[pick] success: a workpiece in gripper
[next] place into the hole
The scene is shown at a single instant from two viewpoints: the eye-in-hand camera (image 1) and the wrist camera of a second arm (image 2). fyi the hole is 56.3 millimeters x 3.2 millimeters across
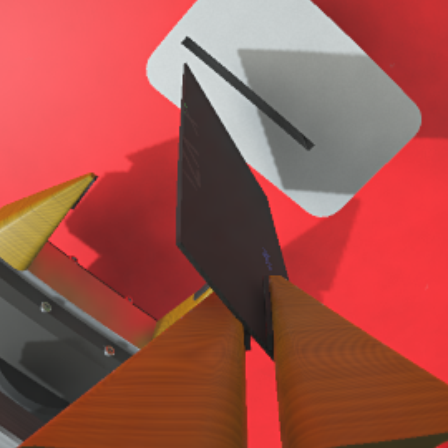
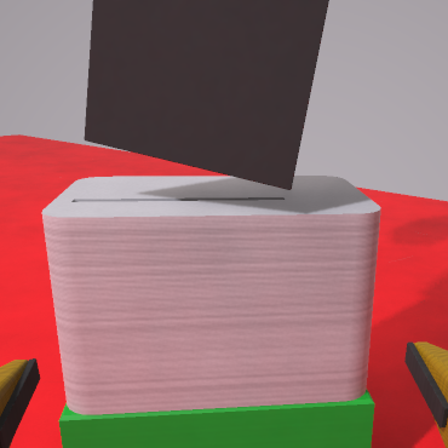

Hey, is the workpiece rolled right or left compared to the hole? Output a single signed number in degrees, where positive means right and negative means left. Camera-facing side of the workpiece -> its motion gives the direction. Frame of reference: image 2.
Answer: -21
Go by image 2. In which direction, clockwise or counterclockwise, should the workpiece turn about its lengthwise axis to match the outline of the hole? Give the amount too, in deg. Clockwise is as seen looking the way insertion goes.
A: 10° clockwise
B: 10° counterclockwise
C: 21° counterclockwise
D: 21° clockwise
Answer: C
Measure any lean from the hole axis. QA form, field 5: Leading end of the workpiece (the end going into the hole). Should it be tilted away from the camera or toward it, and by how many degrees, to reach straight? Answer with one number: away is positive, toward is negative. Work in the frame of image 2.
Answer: -3°
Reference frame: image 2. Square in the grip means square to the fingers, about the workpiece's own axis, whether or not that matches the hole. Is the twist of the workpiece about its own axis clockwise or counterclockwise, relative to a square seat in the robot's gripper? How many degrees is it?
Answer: Counterclockwise, 26°
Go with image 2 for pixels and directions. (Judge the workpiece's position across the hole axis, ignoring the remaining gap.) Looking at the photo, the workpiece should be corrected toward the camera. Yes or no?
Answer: No
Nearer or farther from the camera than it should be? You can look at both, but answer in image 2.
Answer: nearer
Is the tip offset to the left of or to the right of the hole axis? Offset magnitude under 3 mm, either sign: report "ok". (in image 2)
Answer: ok
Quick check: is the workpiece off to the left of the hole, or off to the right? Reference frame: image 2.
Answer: It's off to the right.
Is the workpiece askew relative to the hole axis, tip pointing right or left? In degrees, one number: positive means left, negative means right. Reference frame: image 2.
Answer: 9
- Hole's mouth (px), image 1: (249, 94)
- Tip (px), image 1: (228, 134)
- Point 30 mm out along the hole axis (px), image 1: (250, 118)
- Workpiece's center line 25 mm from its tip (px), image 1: (234, 173)
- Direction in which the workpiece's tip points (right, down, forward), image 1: [-0.19, -0.56, 0.81]
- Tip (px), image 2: (184, 164)
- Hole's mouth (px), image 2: (180, 199)
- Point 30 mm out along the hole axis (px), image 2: (175, 81)
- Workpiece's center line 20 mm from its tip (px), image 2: (195, 78)
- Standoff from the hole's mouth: 11.3 mm
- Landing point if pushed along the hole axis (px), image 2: (186, 209)
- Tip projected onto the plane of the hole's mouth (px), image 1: (229, 125)
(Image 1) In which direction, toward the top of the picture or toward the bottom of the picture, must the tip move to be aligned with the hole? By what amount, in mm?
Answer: Up, 10.1 mm
